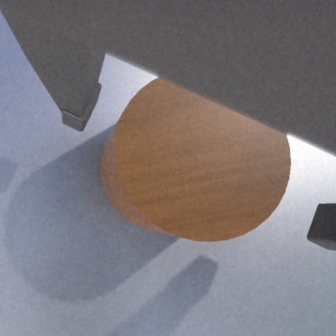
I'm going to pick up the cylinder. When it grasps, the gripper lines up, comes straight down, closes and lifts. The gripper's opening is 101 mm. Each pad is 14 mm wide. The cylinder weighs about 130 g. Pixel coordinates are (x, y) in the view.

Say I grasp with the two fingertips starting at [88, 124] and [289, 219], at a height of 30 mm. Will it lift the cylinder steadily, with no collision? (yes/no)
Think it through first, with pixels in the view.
Way in: clear.
The fingers overlap it by 29 mm from their tips.
Width at the pads: 68 mm
Once gripped, the pads press on it head-on.
Weight: about 130 g
Center of mass: [179, 160], 3 mm horizontally from the middle of where it's gripped
The pads can hold that.
Answer: yes
